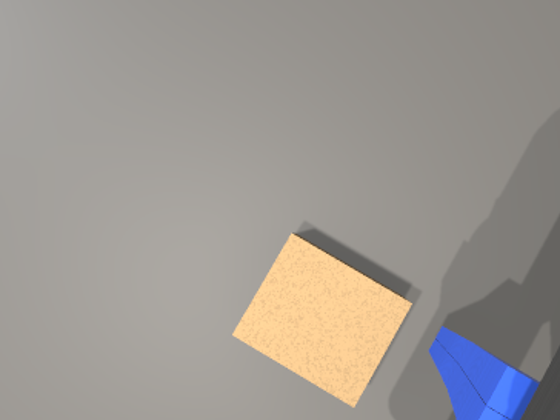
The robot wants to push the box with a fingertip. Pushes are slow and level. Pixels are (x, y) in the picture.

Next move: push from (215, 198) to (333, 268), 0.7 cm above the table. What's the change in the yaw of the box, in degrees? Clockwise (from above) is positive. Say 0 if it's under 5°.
26

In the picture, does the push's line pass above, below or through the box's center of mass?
Above it

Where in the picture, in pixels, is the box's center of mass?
(322, 313)

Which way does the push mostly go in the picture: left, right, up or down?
right
